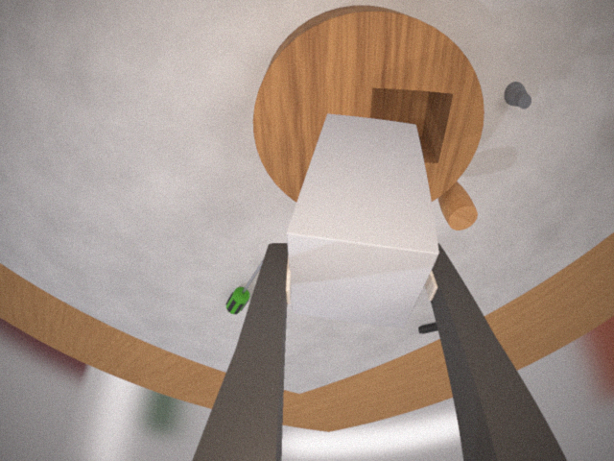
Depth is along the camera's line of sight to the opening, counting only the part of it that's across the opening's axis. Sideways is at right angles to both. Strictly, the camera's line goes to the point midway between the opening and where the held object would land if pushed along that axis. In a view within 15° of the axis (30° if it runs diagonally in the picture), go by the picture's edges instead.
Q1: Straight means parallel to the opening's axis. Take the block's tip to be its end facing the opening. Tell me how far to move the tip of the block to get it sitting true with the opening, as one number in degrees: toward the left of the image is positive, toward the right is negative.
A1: 10°
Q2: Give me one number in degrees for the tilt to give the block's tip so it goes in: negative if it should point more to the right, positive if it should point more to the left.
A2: +10°
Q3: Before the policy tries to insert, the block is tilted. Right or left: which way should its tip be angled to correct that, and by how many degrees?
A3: Left, 10 degrees
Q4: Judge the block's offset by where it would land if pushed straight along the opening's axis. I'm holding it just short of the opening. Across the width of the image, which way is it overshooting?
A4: To the left.
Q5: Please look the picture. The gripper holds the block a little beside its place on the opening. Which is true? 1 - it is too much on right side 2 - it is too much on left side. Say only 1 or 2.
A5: 2
